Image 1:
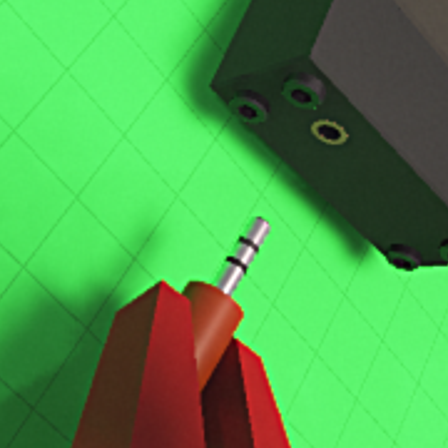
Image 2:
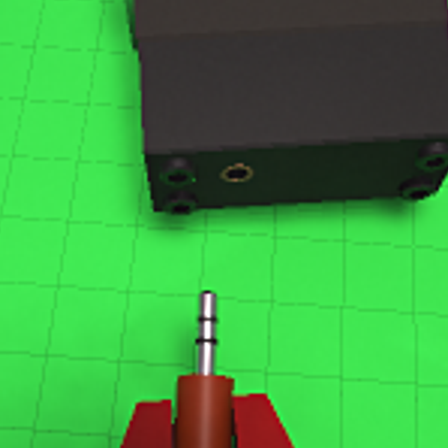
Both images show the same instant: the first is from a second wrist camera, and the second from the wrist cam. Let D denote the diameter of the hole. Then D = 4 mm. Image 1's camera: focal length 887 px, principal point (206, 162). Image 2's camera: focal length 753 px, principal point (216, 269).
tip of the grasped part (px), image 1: (262, 221)
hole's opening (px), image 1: (329, 132)
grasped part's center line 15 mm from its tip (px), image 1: (211, 306)
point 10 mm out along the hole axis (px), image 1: (309, 181)
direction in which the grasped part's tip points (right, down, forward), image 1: [0.49, -0.74, 0.47]
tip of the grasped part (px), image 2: (208, 292)
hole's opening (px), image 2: (237, 173)
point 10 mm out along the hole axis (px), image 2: (241, 225)
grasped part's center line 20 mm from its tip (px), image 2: (204, 416)
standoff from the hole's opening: 22.4 mm
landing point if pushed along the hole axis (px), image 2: (199, 172)
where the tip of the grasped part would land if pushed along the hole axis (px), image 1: (310, 104)

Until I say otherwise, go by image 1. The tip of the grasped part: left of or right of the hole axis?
left

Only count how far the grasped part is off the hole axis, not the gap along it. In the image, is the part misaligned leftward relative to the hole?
Yes

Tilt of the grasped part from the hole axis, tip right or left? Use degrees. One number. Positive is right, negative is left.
8

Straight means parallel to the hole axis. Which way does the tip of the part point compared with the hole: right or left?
Right

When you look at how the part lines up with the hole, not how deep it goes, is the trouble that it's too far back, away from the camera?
No

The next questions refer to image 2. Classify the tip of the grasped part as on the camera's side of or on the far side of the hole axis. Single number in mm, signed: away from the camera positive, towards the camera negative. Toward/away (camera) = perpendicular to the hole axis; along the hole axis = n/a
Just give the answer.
-1.7

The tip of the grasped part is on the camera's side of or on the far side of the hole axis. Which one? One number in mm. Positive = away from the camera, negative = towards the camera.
-1.7
